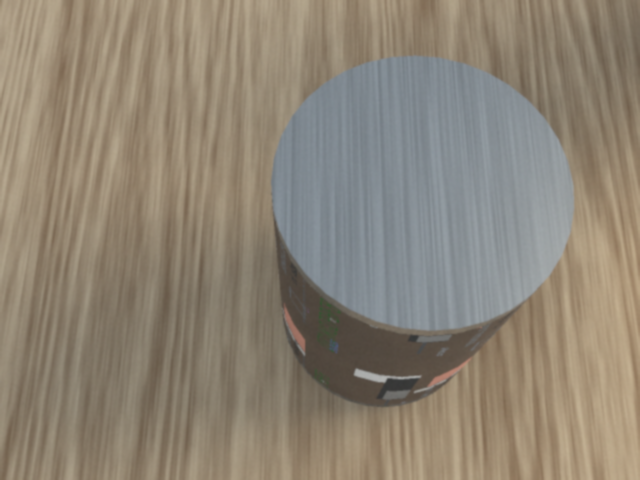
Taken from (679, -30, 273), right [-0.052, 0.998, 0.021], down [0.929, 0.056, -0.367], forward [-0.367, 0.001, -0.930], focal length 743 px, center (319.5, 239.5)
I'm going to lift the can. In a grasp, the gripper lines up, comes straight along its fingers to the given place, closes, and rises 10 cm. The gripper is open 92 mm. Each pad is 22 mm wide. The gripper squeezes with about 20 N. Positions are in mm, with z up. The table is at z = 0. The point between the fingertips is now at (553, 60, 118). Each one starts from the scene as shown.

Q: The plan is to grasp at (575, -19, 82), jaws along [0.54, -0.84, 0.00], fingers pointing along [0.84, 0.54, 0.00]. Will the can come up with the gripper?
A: No.

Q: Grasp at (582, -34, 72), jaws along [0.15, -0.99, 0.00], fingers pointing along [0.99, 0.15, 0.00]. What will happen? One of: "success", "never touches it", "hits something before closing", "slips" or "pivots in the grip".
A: hits something before closing
